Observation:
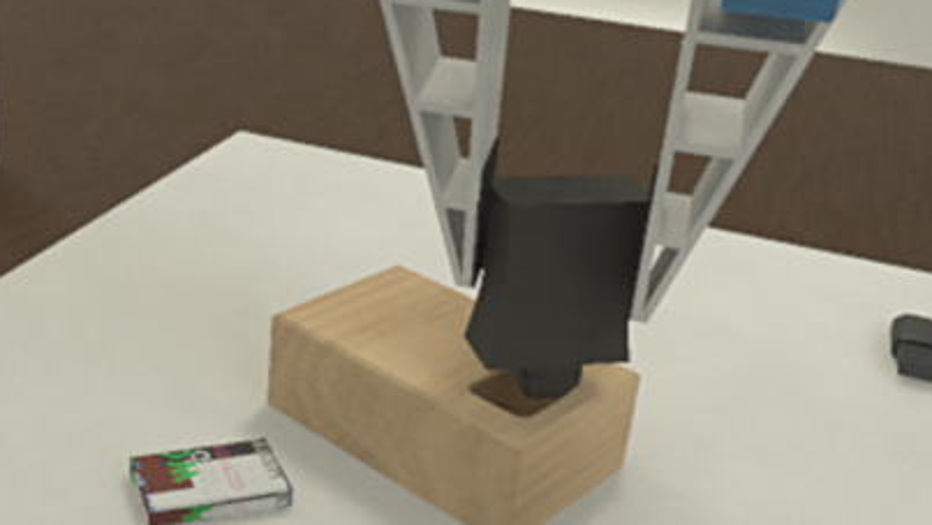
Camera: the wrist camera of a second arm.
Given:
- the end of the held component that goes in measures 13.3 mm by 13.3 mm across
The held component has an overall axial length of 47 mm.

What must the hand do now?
Twist the held component 33° anticlockwise, as seen from its rear end. Move the held component 4.9 mm to the left and 3.5 mm nearer to the camera. Then push it straight in.
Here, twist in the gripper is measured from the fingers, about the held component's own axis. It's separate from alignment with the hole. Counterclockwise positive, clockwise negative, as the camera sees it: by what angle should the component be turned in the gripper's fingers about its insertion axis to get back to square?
-31°
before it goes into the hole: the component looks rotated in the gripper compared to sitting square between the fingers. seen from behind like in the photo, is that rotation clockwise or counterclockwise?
counterclockwise
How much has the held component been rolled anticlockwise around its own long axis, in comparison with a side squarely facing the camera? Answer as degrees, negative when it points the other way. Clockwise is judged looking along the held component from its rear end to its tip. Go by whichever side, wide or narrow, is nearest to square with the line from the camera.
27
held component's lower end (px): (539, 387)
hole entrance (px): (515, 391)
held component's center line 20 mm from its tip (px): (552, 305)
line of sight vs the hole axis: 60°
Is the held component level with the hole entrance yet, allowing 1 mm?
yes
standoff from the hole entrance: 0.1 mm
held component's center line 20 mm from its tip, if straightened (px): (552, 305)
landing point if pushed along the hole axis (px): (539, 387)
